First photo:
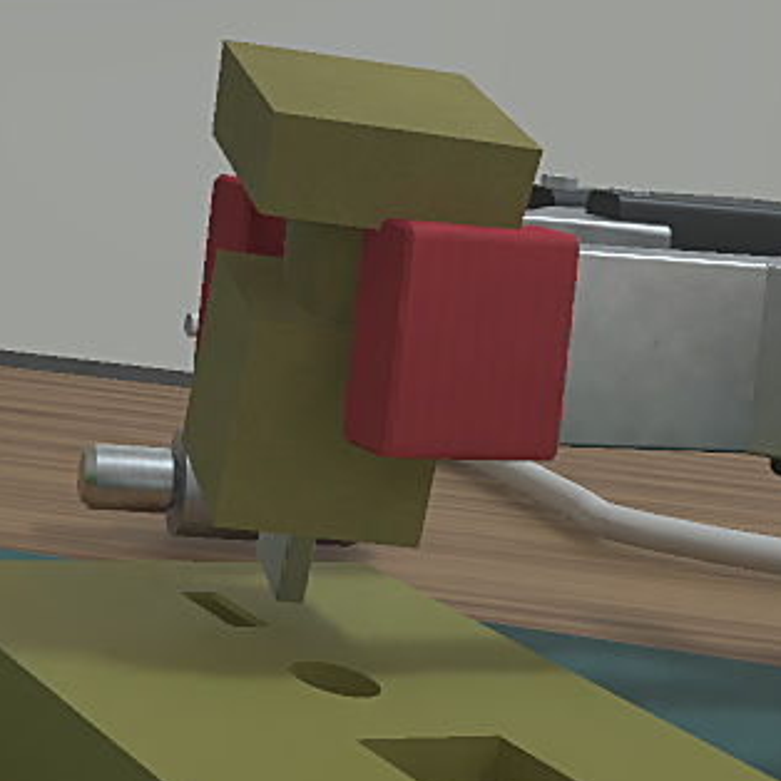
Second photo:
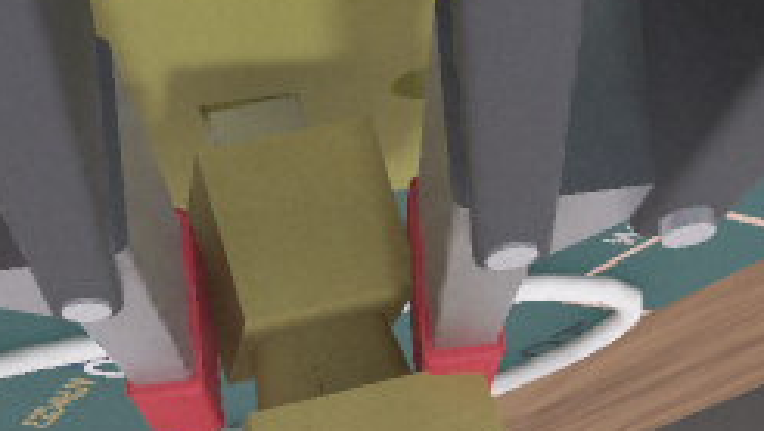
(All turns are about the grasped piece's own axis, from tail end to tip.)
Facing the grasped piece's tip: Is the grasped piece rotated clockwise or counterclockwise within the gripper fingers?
Counterclockwise

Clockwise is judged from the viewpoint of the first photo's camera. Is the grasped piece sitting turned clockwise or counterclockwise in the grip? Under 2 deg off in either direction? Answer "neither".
Clockwise

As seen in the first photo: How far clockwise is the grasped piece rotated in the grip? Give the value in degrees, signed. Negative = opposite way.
14

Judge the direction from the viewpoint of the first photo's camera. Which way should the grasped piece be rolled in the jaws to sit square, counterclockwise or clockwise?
Counterclockwise
